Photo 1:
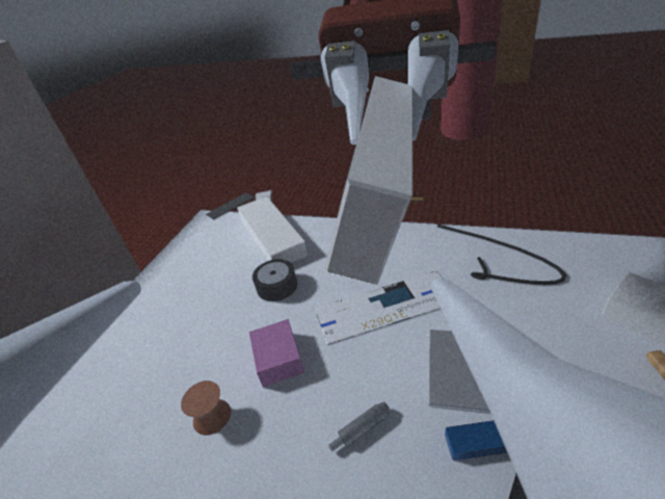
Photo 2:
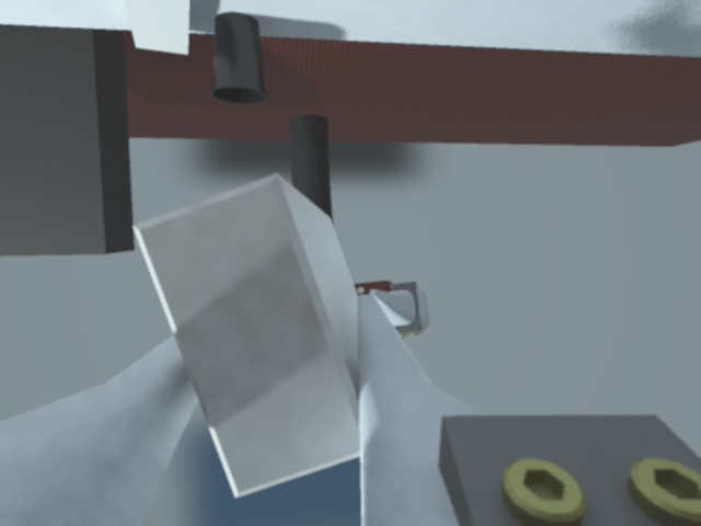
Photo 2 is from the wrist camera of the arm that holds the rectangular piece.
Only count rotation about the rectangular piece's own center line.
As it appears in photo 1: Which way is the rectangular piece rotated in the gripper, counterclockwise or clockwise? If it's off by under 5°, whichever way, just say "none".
clockwise
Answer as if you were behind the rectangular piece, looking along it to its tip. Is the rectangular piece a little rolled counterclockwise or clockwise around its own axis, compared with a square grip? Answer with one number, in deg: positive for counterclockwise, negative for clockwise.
18.9
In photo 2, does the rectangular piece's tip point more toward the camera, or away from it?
away
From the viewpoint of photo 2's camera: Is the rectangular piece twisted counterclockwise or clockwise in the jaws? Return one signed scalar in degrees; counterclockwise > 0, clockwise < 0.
18.9
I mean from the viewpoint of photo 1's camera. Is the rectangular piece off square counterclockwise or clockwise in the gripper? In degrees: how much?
clockwise, 18.9°
